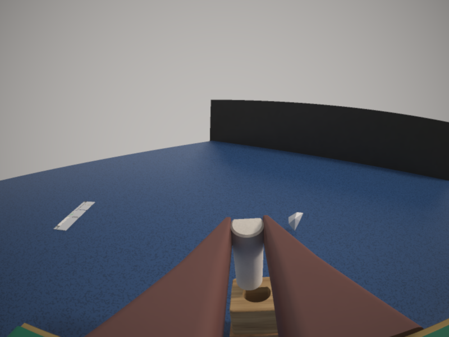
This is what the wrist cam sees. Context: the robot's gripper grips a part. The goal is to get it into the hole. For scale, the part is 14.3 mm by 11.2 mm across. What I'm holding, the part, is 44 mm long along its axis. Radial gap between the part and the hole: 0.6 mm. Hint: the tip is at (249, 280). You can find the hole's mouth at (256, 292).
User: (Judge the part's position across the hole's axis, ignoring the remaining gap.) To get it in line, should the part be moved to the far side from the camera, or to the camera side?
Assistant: To the camera side, 4.7 mm.

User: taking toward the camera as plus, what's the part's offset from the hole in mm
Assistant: -4.7 mm

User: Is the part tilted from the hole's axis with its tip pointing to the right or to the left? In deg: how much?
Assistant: Left, 1°

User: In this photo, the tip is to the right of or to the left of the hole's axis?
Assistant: Left

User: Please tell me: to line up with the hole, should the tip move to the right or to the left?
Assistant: Right

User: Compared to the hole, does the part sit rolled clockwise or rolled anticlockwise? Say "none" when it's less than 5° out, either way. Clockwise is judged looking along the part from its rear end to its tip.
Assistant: none

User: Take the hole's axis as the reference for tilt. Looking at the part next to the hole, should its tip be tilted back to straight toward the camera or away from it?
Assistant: Its tip should be tilted back toward the camera.

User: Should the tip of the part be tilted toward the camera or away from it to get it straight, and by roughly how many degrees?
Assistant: Toward the camera, 18°
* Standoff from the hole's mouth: 5.6 mm
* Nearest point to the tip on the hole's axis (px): (256, 285)
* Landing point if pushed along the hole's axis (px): (249, 287)
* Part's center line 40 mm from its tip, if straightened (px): (245, 215)
